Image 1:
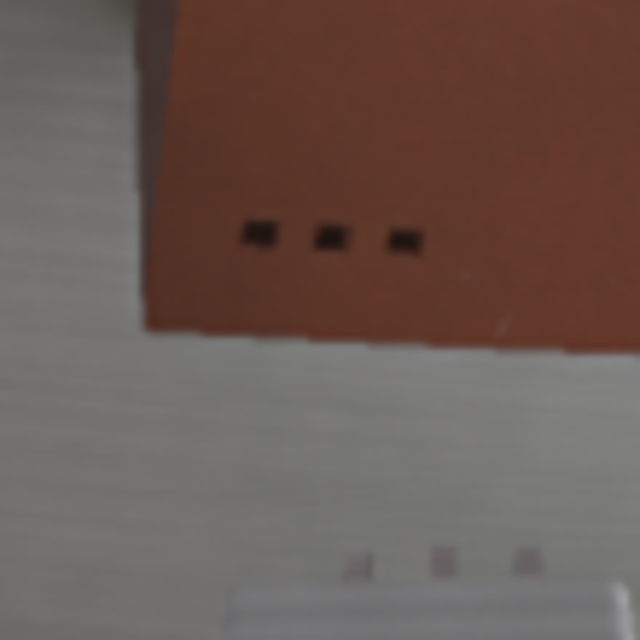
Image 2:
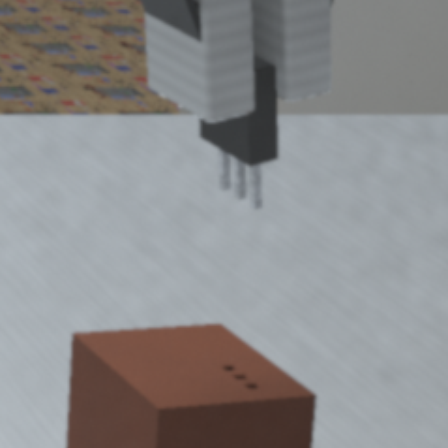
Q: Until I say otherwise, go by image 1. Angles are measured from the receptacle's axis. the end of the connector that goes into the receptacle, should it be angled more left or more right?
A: left
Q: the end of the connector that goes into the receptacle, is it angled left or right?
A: right
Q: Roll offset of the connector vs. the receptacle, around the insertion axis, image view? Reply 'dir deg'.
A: ccw 9
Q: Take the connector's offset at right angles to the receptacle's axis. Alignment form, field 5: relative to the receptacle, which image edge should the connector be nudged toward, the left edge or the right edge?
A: Left edge
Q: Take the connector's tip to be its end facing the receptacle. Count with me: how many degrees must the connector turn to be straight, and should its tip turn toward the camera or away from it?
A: 11 degrees, toward the camera.
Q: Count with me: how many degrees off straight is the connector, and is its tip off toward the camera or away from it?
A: 11 degrees, away from the camera.
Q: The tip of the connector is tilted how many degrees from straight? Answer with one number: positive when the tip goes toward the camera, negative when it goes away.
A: -11°
